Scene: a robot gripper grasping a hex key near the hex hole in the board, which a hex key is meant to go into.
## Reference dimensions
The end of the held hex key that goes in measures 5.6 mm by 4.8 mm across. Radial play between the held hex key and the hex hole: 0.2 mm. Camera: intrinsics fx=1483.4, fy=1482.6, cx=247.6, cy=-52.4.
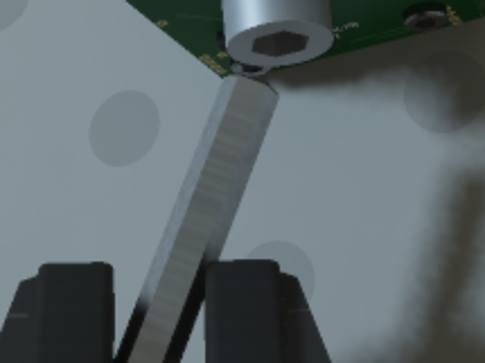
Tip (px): (253, 83)
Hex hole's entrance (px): (280, 44)
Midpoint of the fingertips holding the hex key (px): (159, 289)
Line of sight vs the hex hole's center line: 66 degrees
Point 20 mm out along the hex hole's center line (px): (302, 247)
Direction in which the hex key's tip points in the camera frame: [0.35, -0.88, 0.32]
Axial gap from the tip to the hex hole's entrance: 3.7 mm
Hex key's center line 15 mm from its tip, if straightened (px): (268, 237)
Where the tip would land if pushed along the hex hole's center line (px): (249, 47)
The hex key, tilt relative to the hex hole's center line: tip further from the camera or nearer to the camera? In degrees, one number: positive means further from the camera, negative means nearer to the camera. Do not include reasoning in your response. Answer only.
-7
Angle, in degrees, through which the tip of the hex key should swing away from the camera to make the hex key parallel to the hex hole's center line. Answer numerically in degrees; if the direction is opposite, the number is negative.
7
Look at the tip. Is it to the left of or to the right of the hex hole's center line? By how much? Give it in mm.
Left, 2.9 mm
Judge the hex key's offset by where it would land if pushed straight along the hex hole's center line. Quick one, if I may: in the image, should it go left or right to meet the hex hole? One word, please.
right
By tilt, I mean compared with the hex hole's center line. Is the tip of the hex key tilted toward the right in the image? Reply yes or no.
yes
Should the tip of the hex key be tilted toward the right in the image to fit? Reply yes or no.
no
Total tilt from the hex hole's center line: 27 degrees
